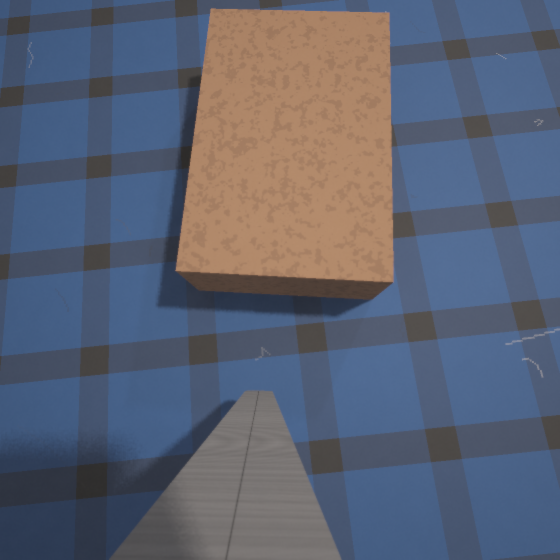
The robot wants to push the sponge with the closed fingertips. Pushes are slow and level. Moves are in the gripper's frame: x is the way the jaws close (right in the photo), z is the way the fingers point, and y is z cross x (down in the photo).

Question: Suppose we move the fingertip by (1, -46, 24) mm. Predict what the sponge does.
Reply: It slides along with almost no turn.

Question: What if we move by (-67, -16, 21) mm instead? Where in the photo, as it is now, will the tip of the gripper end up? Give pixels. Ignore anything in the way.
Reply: (89, 328)

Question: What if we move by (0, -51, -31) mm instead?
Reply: (243, 264)

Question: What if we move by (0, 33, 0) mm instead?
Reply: (261, 480)

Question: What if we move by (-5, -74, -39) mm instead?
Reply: (207, 145)

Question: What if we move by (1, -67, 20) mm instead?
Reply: (262, 192)
